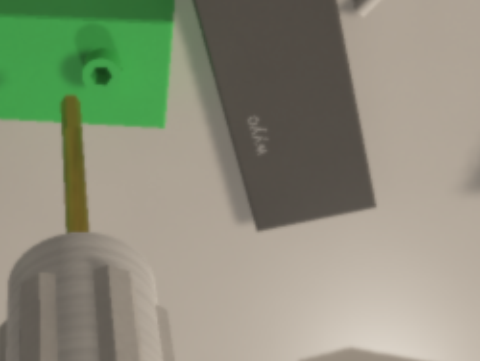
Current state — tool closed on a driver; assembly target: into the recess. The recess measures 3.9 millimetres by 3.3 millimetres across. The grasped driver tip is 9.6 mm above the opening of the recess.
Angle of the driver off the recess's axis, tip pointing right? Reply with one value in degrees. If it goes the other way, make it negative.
-8
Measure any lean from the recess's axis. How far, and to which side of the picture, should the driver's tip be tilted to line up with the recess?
8° to the right
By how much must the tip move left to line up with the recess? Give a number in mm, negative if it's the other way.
-4.3
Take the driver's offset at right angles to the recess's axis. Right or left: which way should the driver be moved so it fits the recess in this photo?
right
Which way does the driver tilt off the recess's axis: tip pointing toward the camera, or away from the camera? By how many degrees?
2 degrees toward
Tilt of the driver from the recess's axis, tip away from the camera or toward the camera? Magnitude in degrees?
2 degrees toward
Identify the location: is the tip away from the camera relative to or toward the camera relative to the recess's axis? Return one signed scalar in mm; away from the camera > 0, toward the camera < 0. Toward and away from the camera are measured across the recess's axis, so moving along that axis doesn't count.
+0.6
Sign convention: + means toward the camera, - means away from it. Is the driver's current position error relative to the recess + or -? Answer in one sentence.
The error is -.
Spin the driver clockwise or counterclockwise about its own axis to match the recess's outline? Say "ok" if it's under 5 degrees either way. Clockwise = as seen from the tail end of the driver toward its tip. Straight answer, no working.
ok
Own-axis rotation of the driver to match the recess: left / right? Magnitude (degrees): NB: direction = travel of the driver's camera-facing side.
0 degrees
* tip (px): [70, 101]
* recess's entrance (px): [101, 76]
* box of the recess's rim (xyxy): [90, 67, 111, 85]
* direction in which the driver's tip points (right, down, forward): [0.01, -0.65, 0.76]
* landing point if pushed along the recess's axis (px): [76, 74]
